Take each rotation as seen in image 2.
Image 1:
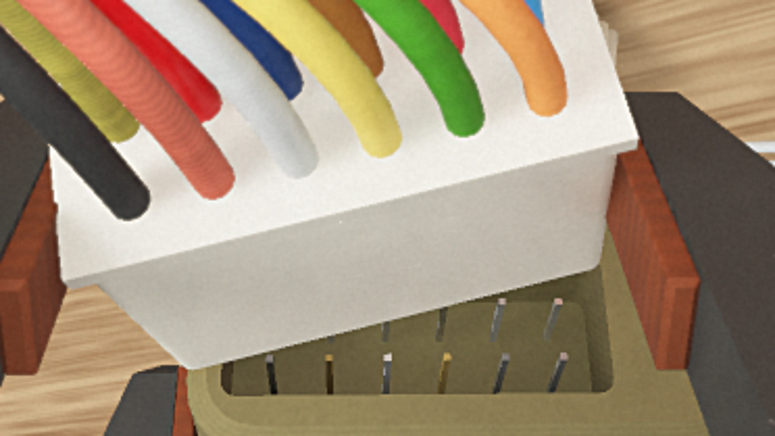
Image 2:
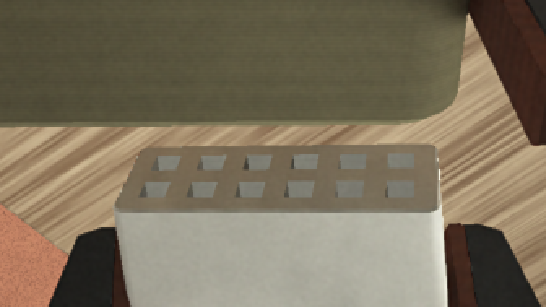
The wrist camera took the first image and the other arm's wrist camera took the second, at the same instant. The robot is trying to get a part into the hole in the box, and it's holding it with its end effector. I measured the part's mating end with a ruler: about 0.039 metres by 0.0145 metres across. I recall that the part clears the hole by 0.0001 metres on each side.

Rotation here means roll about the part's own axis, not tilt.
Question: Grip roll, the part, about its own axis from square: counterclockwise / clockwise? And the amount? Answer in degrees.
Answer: clockwise, 12 degrees
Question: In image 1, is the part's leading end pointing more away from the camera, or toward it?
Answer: away
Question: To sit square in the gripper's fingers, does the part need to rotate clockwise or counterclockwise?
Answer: counterclockwise
